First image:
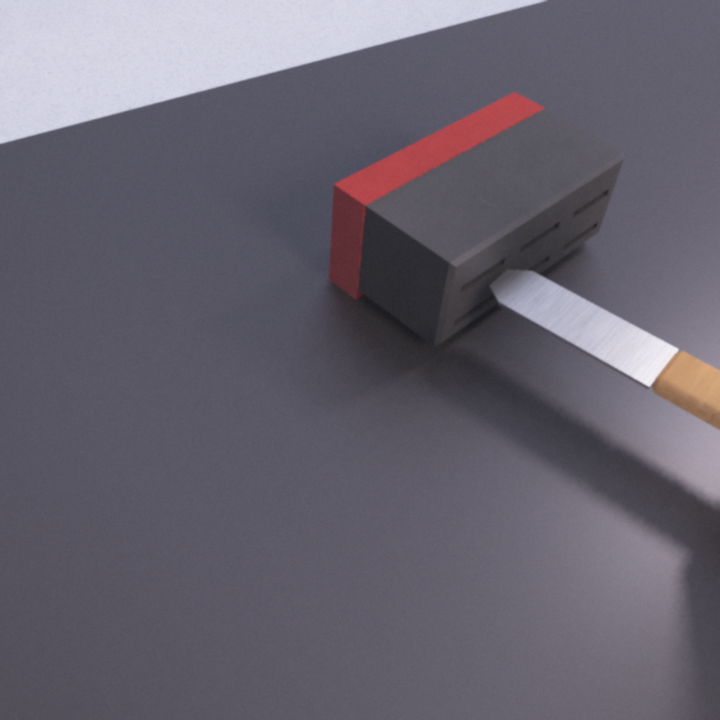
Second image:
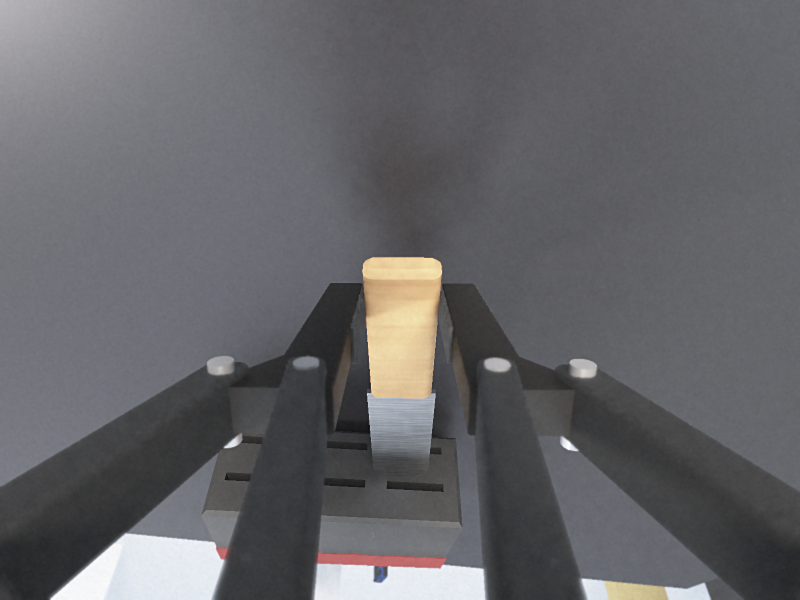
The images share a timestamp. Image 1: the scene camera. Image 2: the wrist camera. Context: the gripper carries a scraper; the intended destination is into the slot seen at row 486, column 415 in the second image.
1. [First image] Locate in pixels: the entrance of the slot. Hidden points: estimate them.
[483, 275]

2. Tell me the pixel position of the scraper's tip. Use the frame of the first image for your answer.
[498, 278]

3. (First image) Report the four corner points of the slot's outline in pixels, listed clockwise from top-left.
[461, 286], [505, 257], [503, 264], [460, 293]

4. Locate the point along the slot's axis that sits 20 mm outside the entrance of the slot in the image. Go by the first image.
[523, 302]

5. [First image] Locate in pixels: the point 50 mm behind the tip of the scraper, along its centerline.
[610, 339]

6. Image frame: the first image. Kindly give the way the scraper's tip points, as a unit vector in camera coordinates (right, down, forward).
[-0.77, -0.49, 0.40]

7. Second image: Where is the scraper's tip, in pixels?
[400, 475]

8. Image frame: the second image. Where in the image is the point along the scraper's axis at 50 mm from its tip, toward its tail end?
[401, 421]

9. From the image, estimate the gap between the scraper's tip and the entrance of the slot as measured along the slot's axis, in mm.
2.8 mm

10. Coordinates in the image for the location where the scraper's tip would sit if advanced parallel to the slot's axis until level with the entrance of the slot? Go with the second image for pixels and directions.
[400, 477]

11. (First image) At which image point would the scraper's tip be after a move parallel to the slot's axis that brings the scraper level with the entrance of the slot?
[492, 274]

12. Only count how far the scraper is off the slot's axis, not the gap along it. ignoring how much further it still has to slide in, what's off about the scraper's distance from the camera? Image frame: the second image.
it's too far

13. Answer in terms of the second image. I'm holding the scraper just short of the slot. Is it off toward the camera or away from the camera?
It's off away from the camera.

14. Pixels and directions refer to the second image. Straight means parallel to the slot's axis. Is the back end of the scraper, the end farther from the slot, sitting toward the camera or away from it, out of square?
Toward the camera

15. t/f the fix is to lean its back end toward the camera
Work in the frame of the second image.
false

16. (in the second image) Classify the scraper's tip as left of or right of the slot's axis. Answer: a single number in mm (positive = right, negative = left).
-7.9

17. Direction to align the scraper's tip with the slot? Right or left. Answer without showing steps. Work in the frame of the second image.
right

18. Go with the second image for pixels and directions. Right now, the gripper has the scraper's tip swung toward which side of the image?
Right

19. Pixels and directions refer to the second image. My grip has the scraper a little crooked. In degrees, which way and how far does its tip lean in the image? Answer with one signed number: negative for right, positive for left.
-6°

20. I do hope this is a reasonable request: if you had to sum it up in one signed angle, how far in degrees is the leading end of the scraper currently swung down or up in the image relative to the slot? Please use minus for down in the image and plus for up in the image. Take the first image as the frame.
-5°

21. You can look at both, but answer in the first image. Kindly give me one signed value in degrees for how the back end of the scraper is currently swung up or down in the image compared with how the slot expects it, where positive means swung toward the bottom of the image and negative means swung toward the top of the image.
-5°
